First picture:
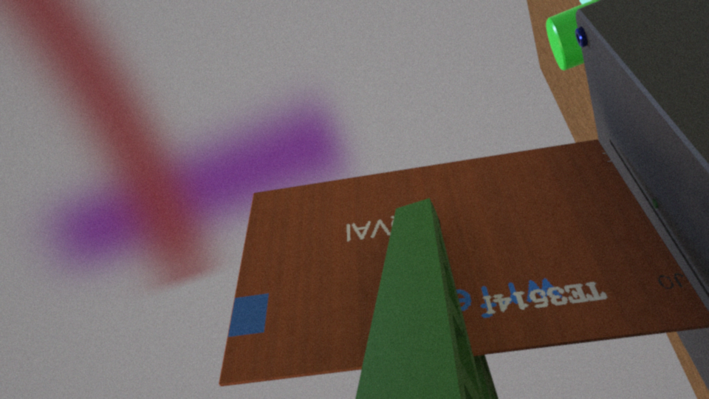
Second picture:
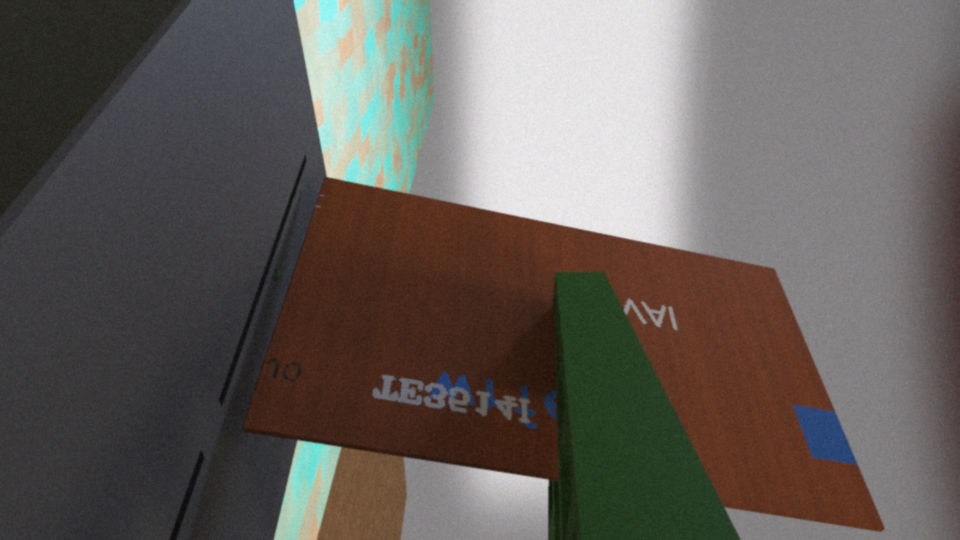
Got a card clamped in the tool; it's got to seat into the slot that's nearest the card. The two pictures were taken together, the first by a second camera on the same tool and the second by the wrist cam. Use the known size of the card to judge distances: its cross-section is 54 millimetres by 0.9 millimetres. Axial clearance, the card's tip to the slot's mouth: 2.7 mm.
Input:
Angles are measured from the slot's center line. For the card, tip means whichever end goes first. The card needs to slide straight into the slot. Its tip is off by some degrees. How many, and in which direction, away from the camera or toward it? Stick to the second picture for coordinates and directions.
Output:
9 degrees, toward the camera.

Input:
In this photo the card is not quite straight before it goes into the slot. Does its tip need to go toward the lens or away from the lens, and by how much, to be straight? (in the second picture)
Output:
Away from the lens, 9°

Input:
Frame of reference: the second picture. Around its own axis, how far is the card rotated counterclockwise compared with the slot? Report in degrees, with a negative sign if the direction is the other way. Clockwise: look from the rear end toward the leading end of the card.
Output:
0

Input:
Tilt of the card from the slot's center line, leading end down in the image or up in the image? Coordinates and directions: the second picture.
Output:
Up

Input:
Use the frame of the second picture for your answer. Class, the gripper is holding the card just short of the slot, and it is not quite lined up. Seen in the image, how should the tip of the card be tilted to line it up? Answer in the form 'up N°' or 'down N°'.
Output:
down 11°

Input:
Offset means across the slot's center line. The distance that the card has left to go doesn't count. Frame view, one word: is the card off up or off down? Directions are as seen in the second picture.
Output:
down

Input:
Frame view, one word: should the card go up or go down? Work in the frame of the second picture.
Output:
up

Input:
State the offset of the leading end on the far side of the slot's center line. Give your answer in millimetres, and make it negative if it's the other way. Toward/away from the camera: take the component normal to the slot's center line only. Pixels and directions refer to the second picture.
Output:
0.5
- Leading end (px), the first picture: (646, 215)
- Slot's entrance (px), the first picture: (657, 215)
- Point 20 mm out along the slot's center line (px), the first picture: (560, 243)
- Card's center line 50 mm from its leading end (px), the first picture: (402, 250)
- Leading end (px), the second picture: (290, 280)
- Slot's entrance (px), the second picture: (271, 256)
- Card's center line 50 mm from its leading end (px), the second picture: (611, 339)
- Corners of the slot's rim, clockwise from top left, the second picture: (304, 156), (305, 163), (223, 401), (220, 393)
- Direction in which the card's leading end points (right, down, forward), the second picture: [-0.97, -0.19, -0.13]
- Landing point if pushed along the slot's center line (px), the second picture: (272, 280)
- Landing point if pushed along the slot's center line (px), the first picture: (660, 211)

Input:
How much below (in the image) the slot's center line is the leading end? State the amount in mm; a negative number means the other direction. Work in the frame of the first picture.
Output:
-0.5
